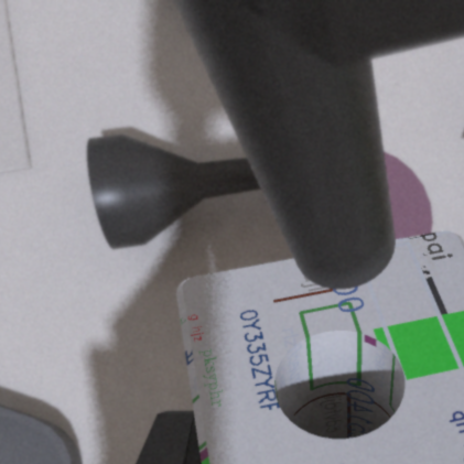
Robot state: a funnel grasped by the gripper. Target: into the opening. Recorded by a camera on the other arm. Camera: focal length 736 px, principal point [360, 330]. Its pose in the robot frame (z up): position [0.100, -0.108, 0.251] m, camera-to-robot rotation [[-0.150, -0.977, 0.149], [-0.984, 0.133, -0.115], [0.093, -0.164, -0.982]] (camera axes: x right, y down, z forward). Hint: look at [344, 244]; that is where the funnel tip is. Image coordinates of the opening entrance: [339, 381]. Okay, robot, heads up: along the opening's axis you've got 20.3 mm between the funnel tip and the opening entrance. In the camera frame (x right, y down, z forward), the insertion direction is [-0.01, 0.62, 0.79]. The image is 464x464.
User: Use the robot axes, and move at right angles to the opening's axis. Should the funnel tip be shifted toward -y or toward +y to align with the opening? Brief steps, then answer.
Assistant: Move to the right ≈ -0.7 mm, along [-0.13, -0.99, 0.07]
Move further from the camera ≈ -1.4 mm, along [0.86, -0.15, -0.48]
y: -0.7 × -0.99 + -1.4 × -0.15 = 0.9 mm
Answer: +y
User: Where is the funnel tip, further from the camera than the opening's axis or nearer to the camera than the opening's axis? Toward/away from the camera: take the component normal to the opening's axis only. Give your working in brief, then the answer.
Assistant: Leading end at [344, 244], opening at [339, 381]
Gap along the axis ≈ 20.3 mm
Pushed straight in, it lands at [345, 371]
Its miss has a component of 10.1 px further from the camera
Scale that way ≈ 7.31 px/mm
Offset = 10.1 / 7.31 = 1.4 mm
Answer: further
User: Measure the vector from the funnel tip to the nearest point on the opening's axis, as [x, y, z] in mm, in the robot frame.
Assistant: [-1.1, 0.9, 0.6]
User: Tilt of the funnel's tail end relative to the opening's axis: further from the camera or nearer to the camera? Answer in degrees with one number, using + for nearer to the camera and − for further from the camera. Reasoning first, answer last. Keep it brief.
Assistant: If it were straight, the funnel would be seen about 45° from end-on
It's seen about 35° from end-on
Its tail end leans 45 - 35 = 10° nearer to the camera, so its leading end points further from the camera
Answer: 10
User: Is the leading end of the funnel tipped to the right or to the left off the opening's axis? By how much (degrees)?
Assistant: 9° right
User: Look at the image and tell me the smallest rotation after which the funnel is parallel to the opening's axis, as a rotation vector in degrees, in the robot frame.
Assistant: [9, 9, -5]
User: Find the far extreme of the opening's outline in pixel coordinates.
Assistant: [339, 330]
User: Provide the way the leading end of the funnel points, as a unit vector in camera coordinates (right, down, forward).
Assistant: [0.14, 0.45, 0.88]
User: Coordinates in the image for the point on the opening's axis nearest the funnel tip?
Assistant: [336, 255]
